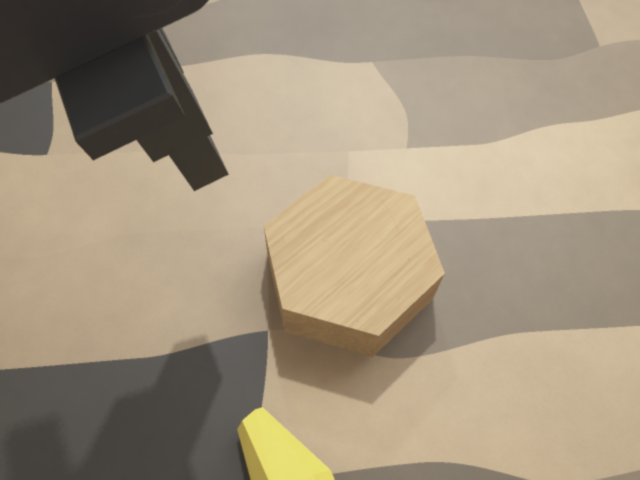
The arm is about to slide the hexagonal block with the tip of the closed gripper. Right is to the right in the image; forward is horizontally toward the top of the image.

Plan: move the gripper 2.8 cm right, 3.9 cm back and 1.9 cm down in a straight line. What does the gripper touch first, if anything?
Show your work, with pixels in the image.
Path of the gripper's tip: (203, 163) to (289, 299)
Height above the table: 5.9 cm to 4.1 cm
Nothing is in the way.
Answer: Nothing
